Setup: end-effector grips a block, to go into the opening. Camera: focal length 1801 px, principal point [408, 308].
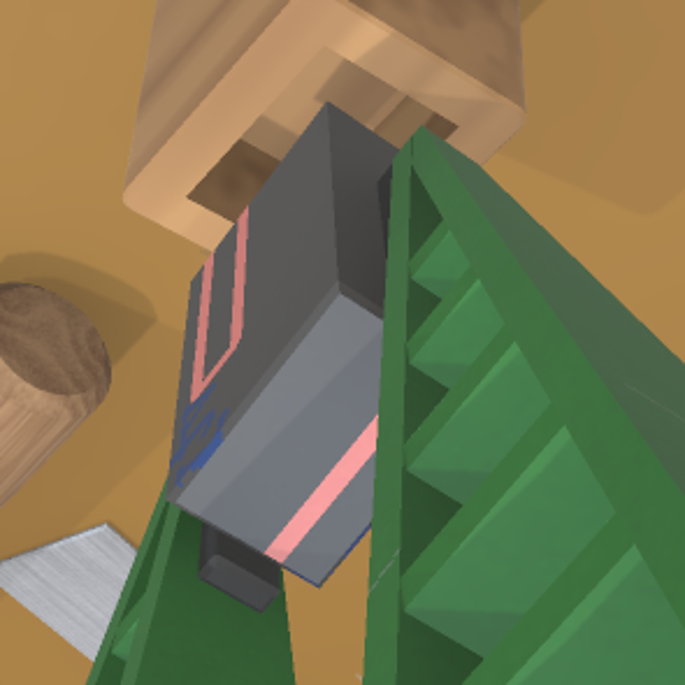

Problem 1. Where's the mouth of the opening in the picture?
[319, 162]

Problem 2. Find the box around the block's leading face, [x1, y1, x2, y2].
[199, 106, 442, 348]

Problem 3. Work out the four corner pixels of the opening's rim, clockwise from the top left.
[324, 45], [459, 126], [315, 266], [185, 197]

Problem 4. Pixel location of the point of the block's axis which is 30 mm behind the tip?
[326, 399]

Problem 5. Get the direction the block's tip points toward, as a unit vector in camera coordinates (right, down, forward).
[-0.06, -0.43, 0.90]

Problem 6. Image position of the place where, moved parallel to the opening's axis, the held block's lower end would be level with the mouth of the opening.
[323, 168]

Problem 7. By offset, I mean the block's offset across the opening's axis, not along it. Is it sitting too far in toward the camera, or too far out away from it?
Too far out away from it

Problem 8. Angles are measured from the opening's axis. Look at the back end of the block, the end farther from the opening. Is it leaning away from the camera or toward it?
Toward it

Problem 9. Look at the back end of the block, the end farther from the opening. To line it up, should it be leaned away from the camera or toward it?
Away

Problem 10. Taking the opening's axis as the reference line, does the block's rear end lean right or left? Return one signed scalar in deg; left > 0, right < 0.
-2
